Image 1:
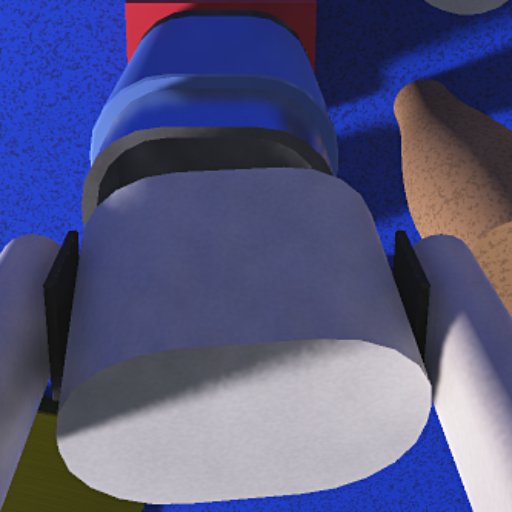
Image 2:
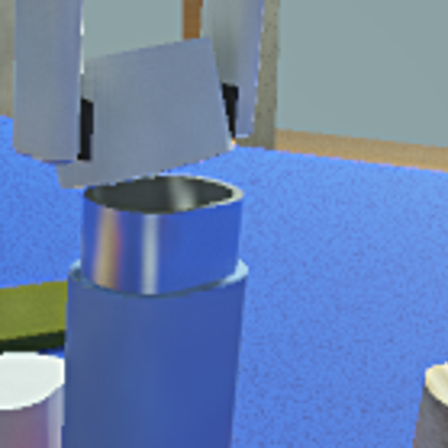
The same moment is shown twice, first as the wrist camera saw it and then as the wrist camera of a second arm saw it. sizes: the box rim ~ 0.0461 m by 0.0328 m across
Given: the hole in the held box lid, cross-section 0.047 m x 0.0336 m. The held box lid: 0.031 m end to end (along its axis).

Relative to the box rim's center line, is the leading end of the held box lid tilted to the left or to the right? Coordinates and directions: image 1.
left
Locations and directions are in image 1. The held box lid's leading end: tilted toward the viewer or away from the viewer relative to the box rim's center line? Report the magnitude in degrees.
toward, 17°
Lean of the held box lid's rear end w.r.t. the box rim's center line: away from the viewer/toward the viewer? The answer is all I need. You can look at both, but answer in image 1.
away
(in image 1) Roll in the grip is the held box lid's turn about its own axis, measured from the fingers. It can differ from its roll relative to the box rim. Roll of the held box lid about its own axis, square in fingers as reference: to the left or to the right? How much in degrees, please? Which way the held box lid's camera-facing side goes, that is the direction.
right, 1°
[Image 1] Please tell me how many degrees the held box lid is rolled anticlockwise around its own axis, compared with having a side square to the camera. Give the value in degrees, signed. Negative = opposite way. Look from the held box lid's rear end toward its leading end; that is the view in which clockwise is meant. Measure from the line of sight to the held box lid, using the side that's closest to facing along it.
-4
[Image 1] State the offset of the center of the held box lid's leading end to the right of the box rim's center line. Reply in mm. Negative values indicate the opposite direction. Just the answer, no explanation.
3.6
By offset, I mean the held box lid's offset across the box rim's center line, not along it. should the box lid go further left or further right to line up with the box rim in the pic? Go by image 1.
further left
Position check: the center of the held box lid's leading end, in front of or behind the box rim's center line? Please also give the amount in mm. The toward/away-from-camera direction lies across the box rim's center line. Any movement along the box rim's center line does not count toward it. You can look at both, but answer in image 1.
behind, 3.3 mm
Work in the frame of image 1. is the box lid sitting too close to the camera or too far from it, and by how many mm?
too far from the camera, 3.3 mm
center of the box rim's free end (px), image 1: [210, 212]
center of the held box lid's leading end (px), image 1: [229, 249]
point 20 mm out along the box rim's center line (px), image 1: [205, 276]
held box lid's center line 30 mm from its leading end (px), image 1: [246, 419]
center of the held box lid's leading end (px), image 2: [148, 168]
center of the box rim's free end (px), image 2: [165, 192]
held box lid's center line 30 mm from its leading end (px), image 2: [125, 58]
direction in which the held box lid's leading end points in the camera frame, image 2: [0.20, 0.97, 0.15]
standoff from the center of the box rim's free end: 6.4 mm
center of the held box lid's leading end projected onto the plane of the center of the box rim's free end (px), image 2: [147, 191]
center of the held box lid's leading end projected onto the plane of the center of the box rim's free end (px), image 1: [229, 230]
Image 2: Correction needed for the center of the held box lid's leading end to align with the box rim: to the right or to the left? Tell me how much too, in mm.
right, 4.9 mm
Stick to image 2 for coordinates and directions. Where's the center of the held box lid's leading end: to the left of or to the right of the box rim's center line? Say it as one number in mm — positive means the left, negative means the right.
4.9
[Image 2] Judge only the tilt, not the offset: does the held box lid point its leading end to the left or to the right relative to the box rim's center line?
right
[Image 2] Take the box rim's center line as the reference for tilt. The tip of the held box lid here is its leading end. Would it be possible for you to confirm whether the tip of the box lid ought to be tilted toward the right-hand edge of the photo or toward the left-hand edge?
It ought to be tilted toward the left-hand edge.
